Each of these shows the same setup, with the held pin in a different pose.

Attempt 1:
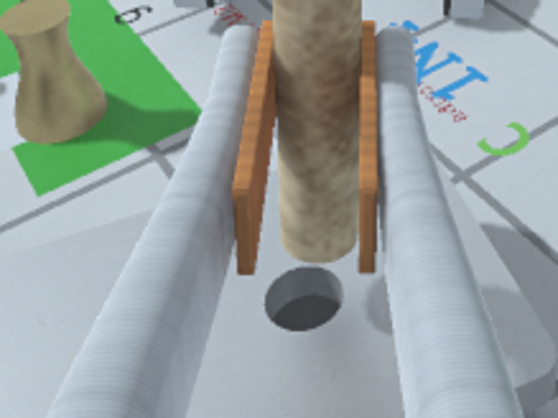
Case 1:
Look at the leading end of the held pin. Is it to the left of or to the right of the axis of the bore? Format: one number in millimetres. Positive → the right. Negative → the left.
4.3
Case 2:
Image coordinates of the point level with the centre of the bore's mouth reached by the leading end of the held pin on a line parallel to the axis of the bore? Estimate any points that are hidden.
(326, 284)

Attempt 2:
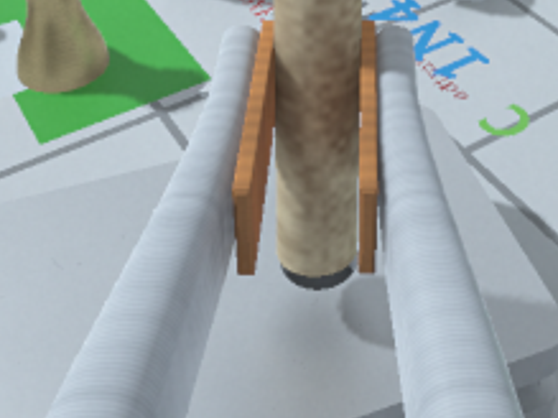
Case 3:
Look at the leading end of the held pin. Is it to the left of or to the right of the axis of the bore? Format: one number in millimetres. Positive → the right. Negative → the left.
-0.4
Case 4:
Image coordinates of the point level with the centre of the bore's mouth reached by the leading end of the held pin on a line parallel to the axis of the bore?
(317, 290)

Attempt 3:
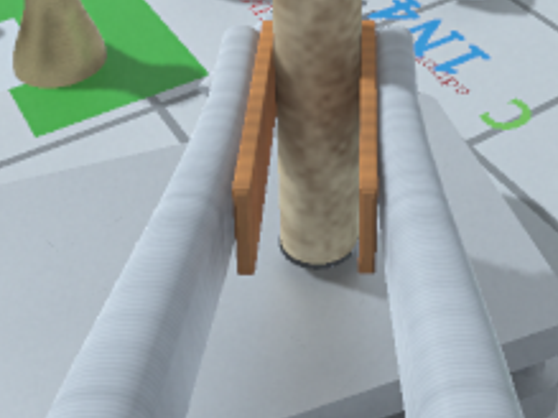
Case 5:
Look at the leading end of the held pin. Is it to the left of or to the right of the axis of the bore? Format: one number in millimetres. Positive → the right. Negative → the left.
0.2
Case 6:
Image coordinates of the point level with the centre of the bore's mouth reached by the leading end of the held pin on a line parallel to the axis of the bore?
(320, 246)

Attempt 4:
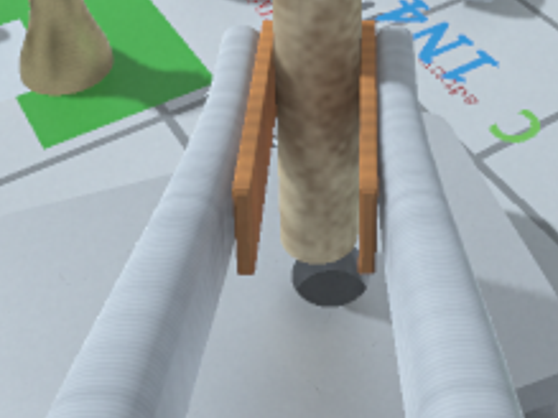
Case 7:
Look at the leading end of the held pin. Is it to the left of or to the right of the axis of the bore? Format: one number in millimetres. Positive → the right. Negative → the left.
-2.1
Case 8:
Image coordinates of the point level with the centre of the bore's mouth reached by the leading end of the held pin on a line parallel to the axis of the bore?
(319, 266)

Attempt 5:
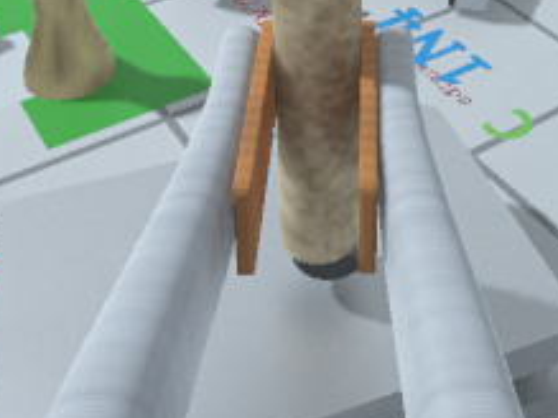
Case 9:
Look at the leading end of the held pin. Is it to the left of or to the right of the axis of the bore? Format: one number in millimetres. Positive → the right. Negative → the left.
-1.9
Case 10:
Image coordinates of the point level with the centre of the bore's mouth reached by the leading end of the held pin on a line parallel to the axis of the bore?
(320, 270)

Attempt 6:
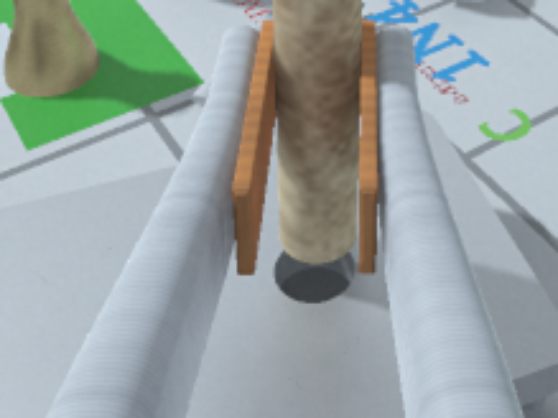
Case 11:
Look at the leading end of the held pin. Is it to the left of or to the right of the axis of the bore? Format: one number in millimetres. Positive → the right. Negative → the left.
0.8
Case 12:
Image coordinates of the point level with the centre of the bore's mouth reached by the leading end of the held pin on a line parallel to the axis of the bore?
(318, 254)

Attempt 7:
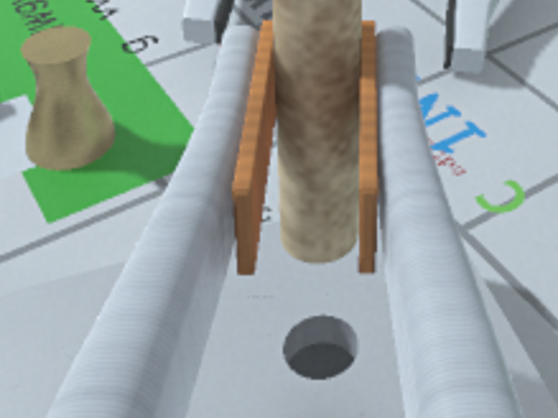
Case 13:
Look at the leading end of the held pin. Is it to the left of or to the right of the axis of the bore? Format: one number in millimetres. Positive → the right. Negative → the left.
0.0
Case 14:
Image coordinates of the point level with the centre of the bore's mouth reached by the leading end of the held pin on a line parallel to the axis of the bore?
(321, 346)

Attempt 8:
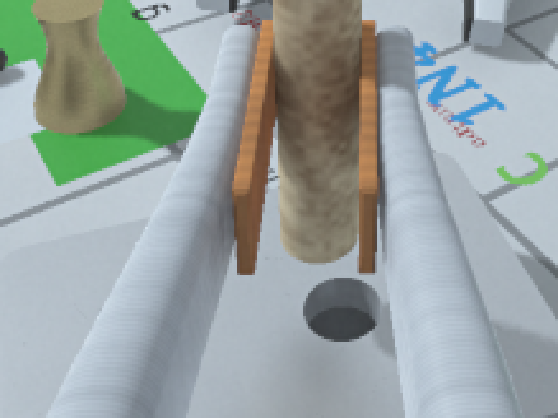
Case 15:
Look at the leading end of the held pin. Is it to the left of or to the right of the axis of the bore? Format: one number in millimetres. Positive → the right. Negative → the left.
-4.3
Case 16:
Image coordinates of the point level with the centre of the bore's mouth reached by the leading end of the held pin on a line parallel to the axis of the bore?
(319, 298)
